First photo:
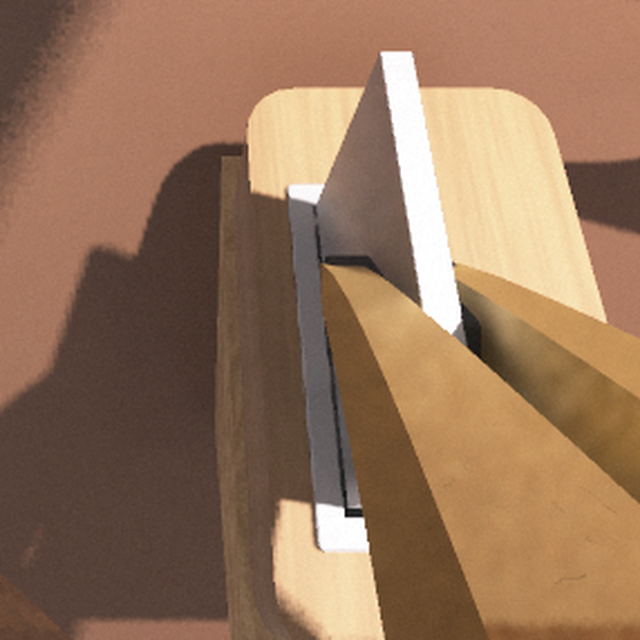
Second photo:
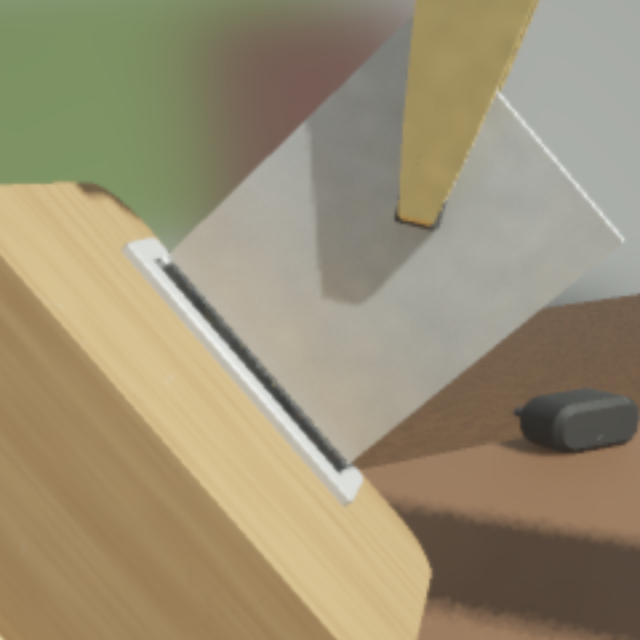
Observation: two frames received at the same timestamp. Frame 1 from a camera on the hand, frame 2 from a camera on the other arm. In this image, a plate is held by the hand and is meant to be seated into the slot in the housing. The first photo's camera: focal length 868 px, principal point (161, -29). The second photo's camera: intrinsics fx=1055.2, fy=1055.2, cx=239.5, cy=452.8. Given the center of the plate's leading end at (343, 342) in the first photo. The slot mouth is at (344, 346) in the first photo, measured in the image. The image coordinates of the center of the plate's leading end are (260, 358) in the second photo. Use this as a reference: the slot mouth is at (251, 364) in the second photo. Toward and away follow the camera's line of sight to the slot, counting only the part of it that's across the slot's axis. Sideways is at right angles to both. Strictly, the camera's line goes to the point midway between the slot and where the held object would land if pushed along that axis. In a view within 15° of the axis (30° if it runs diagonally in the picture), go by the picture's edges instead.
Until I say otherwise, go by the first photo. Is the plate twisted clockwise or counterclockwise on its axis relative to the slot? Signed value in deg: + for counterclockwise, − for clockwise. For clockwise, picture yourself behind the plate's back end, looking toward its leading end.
0.0
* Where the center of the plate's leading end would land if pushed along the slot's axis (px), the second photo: (252, 365)
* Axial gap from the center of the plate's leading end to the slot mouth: 2.3 mm
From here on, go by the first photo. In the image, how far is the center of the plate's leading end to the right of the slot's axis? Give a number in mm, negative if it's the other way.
-0.6
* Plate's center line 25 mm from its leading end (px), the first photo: (367, 311)
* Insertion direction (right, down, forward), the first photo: [0.00, 0.57, 0.82]
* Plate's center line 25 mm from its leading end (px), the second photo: (352, 277)
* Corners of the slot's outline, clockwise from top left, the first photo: (313, 205), (343, 205), (382, 517), (345, 517)
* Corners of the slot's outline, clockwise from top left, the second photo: (153, 259), (163, 257), (345, 466), (340, 475)
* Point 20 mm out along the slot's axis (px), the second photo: (323, 300)
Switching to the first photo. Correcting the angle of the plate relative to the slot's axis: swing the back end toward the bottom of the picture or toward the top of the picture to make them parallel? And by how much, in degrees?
0.0 degrees
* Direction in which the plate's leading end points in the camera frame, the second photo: [-0.71, 0.61, 0.35]
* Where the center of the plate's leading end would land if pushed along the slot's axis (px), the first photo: (341, 344)
